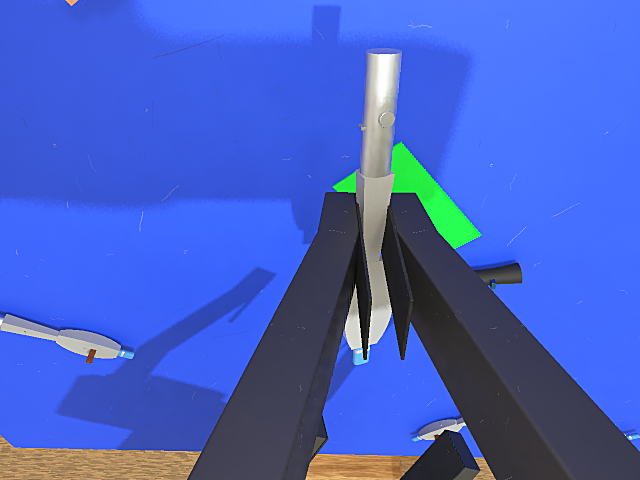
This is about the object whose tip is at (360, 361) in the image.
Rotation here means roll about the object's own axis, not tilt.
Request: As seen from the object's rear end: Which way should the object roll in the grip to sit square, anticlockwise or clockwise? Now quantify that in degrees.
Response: clockwise, 19.9°

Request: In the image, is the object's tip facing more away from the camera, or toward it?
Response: away

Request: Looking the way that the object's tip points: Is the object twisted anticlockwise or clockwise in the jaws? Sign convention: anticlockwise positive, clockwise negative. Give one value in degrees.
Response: 19.9
